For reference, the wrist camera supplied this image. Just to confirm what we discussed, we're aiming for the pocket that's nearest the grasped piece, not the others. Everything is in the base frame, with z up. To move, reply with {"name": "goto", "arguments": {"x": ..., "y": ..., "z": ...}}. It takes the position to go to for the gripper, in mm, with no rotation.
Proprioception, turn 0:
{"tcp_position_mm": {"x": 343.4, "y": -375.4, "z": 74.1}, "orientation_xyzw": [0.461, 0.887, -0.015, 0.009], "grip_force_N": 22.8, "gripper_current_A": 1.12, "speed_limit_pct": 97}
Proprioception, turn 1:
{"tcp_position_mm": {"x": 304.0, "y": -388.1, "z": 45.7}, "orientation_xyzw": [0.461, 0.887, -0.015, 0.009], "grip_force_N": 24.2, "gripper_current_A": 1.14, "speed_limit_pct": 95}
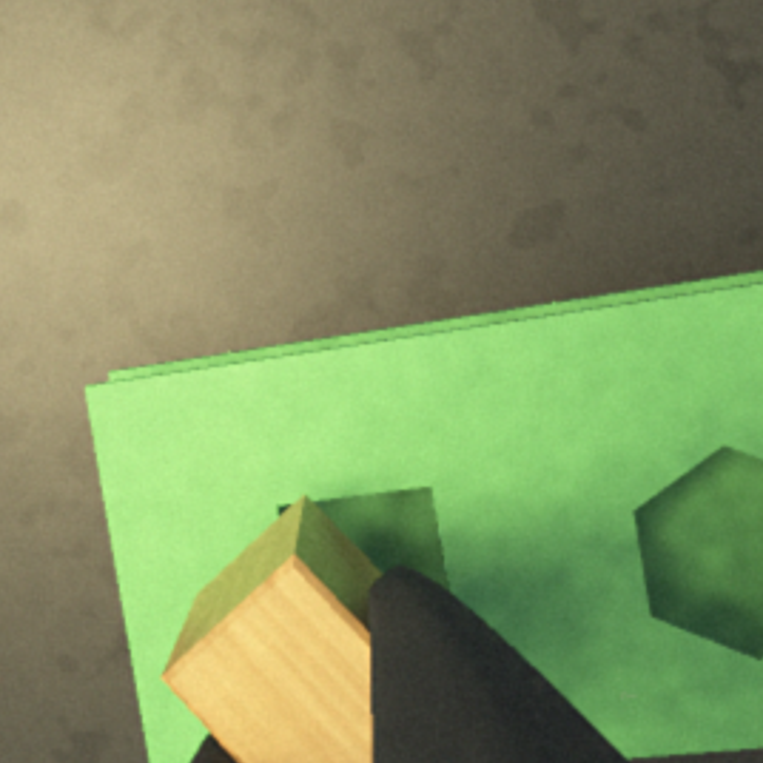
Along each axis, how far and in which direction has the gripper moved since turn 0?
{"x": -39.4, "y": -12.7, "z": -28.4}
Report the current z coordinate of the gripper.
45.7
